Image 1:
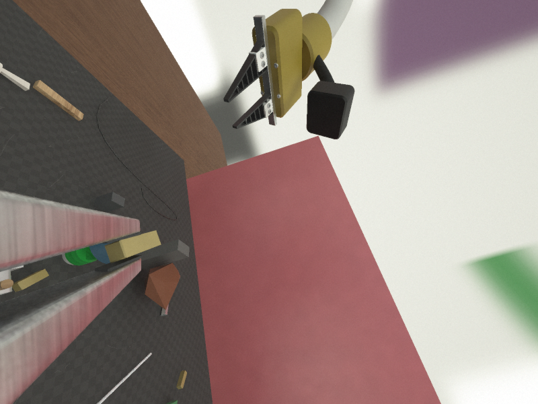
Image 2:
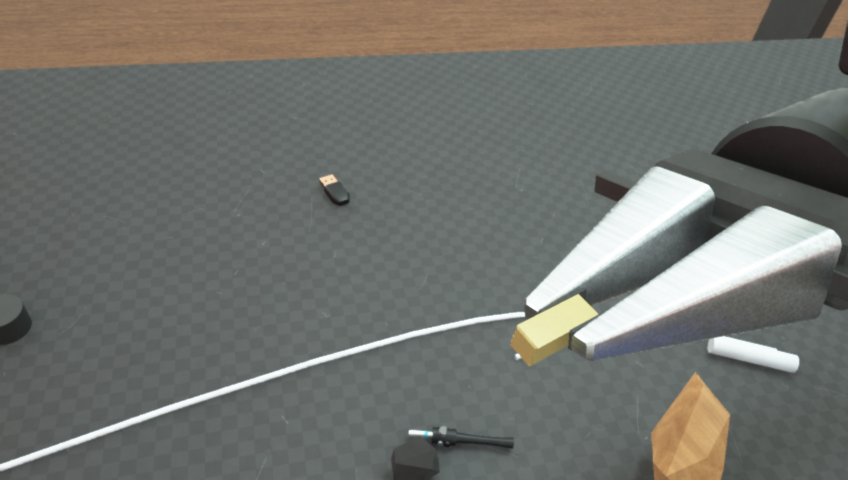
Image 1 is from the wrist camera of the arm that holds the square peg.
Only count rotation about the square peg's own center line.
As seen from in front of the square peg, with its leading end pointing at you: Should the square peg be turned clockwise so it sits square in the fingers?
No

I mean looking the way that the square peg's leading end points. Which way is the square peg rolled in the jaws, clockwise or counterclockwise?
Counterclockwise

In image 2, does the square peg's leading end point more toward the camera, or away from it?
Toward

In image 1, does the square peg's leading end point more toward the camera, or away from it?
Away

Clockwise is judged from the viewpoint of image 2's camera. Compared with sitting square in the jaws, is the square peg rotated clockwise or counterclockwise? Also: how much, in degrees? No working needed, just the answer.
19 degrees clockwise
